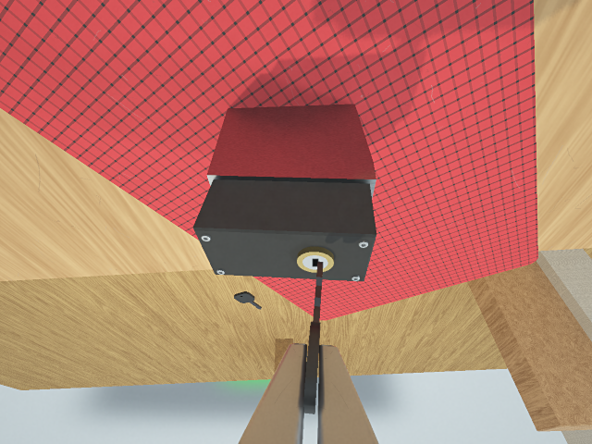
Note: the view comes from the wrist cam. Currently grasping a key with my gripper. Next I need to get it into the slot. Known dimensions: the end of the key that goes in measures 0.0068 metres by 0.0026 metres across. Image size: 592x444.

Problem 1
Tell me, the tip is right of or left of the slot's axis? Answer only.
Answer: right
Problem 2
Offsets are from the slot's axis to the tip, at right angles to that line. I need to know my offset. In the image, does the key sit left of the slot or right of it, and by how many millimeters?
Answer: Right of it, 2.5 mm
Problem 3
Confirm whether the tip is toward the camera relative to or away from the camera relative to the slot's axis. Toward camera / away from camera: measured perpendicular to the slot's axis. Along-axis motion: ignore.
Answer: toward
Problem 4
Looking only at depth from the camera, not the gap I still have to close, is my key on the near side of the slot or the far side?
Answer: It's on the near side.
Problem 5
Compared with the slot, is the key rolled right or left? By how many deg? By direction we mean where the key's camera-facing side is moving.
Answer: Can't tell exactly from this view: probably between 7° left and 24° right. I'd look again from closer, or from another side.
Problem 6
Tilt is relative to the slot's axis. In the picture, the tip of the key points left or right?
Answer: right
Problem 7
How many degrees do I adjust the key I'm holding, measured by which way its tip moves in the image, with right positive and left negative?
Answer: -2°
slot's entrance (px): (315, 262)
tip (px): (320, 262)
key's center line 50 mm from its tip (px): (311, 385)
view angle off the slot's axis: 56°
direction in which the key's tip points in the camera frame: [0.11, -0.73, 0.67]
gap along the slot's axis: 7.6 mm
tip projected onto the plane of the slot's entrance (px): (320, 249)
